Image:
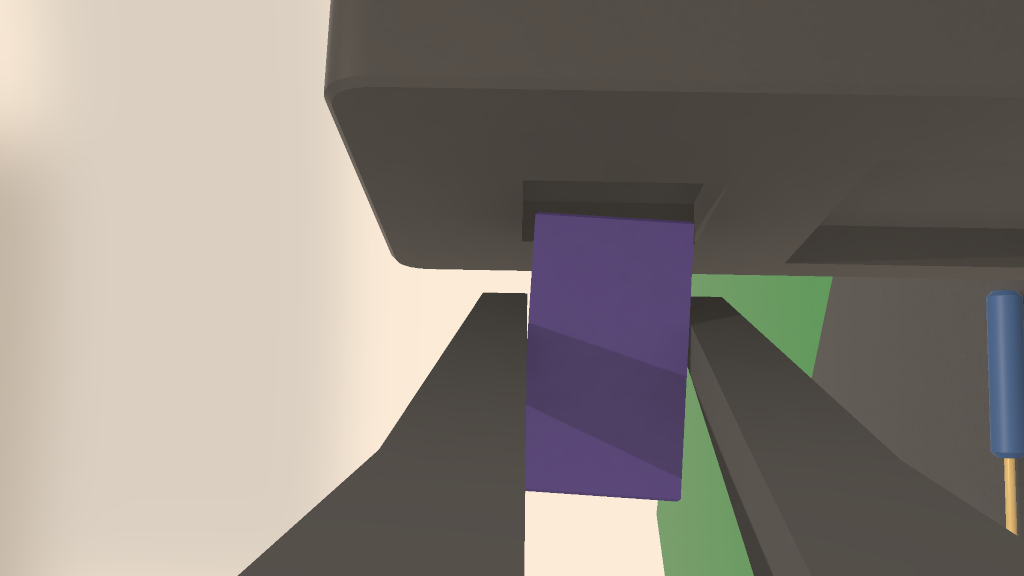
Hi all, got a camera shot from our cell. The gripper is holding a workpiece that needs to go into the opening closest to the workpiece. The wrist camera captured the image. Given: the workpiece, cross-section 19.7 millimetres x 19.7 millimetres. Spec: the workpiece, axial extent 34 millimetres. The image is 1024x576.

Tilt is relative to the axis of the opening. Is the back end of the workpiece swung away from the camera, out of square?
Yes

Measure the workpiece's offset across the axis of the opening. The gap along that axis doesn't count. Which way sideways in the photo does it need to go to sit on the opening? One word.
right

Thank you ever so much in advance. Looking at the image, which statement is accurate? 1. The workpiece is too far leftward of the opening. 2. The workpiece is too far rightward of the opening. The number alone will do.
1

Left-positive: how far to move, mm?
-1 mm

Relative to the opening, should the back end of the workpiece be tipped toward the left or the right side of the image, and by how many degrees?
Toward the right side, 3 degrees

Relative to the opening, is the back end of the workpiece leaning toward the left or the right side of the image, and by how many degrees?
Toward the left side, 3 degrees

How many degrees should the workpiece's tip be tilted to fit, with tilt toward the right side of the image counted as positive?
-3°
